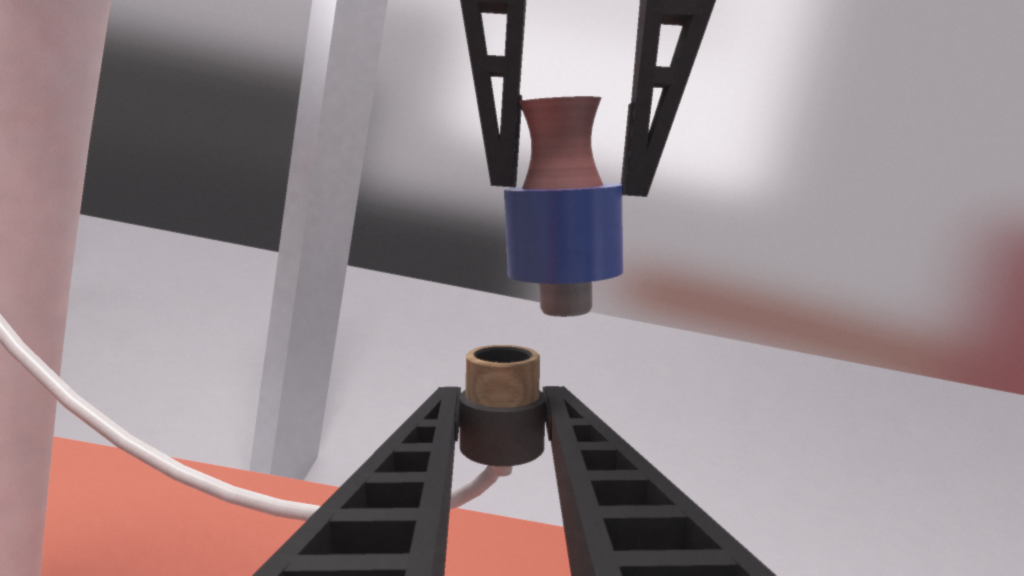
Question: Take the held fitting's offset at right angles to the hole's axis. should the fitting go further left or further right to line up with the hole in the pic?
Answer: further left
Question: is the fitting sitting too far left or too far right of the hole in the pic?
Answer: too far right
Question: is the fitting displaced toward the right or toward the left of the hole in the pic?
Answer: toward the right
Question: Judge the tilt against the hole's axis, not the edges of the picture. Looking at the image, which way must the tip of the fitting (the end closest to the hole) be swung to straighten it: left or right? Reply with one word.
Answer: left
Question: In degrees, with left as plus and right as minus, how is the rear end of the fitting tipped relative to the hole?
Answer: +3°
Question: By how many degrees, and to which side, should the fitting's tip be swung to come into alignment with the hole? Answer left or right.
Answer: 3 degrees, left
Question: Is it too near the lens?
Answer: Yes
